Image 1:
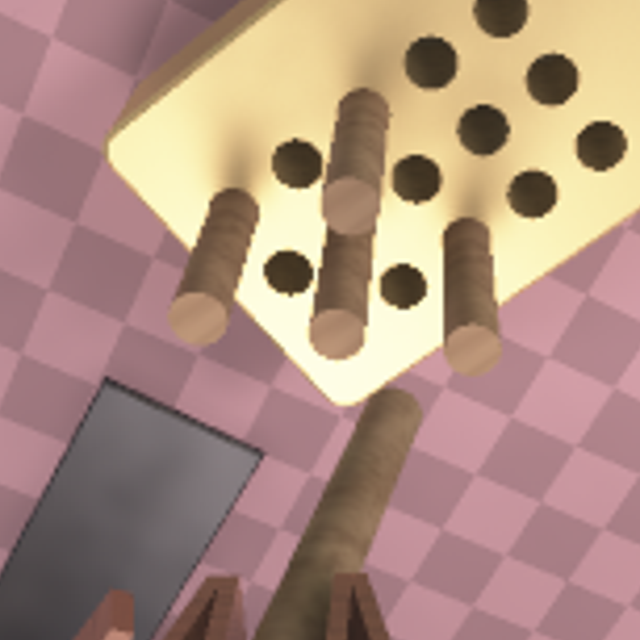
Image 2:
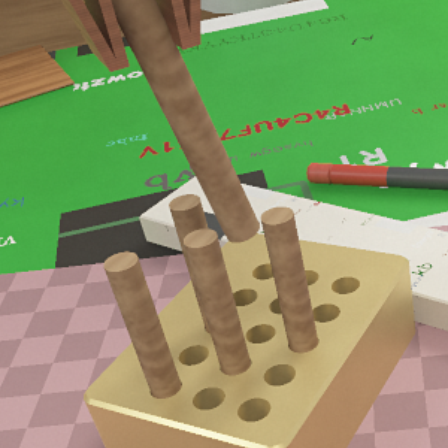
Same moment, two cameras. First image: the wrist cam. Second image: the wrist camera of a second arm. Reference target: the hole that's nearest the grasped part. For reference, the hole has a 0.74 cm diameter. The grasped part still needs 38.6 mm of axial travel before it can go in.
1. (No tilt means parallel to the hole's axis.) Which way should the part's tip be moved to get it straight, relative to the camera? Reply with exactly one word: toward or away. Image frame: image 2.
toward

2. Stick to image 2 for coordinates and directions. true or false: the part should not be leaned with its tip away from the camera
true

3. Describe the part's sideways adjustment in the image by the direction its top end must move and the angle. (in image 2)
Right, 11°
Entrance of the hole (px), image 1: [402, 286]
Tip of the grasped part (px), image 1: [393, 412]
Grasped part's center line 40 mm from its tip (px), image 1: [307, 608]
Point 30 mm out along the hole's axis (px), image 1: [398, 382]
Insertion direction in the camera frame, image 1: [-0.04, -0.49, 0.87]
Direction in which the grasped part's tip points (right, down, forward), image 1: [0.15, -0.48, 0.87]
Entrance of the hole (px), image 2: [279, 374]
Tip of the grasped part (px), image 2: [243, 231]
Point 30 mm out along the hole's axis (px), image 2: [254, 266]
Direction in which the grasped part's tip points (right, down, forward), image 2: [0.29, 0.67, 0.68]
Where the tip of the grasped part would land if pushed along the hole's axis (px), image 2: [277, 374]
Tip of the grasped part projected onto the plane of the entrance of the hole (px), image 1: [400, 283]

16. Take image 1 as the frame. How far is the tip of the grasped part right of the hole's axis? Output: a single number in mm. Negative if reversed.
-0.4
